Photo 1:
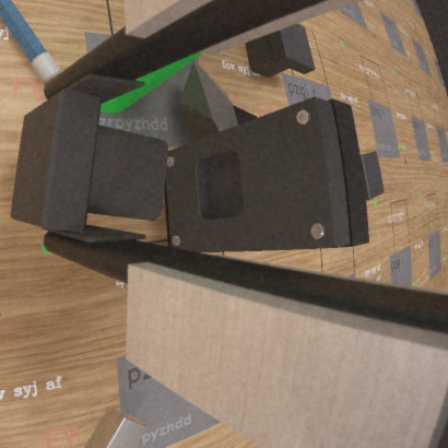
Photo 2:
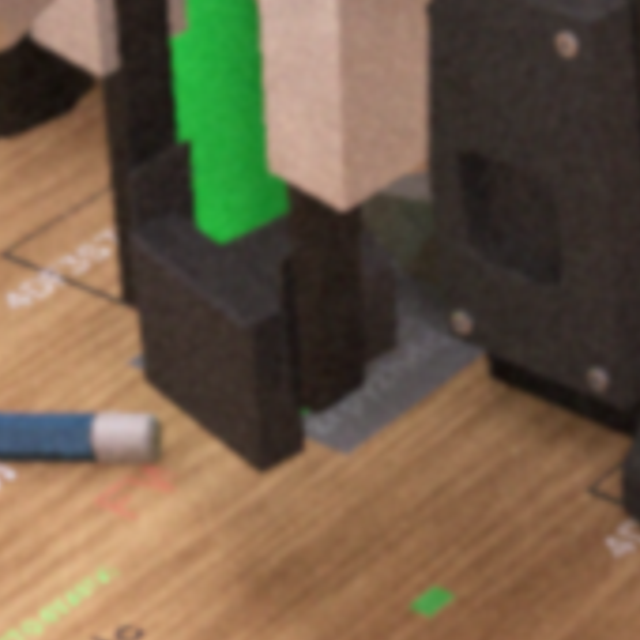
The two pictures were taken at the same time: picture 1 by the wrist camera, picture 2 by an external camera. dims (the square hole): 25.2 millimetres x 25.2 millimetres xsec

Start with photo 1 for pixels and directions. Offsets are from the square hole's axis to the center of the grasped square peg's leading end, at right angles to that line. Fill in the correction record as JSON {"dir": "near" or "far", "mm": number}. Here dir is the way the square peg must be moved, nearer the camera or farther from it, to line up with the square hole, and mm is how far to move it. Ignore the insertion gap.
{"dir": "far", "mm": 9.6}
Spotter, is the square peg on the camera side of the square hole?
Yes
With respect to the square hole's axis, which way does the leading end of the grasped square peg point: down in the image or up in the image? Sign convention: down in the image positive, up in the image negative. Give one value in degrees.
8
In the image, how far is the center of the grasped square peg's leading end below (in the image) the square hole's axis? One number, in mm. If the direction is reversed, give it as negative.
-1.6
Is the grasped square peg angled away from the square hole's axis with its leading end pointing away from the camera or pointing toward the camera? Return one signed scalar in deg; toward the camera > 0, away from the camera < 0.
1
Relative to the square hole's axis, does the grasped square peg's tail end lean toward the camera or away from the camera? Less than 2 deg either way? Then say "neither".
neither
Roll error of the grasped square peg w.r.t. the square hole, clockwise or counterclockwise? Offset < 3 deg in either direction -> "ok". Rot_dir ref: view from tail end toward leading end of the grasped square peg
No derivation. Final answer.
Clockwise
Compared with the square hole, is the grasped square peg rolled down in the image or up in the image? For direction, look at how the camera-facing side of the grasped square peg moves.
Down
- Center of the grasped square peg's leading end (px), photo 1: (142, 180)
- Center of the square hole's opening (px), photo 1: (217, 186)
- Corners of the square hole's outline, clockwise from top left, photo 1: (194, 161), (236, 148), (243, 215), (200, 220)
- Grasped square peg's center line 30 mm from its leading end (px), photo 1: (53, 165)
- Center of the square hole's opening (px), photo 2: (509, 221)
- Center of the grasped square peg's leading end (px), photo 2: (353, 275)
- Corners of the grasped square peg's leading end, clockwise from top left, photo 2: (308, 190), (394, 253), (397, 359), (314, 296)
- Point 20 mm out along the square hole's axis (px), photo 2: (440, 266)
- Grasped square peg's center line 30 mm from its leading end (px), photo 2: (222, 340)
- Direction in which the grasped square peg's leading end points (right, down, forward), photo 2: [0.70, -0.47, 0.54]
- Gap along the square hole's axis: 42.4 mm
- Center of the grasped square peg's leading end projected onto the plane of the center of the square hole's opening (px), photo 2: (504, 177)
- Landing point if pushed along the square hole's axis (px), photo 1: (235, 182)
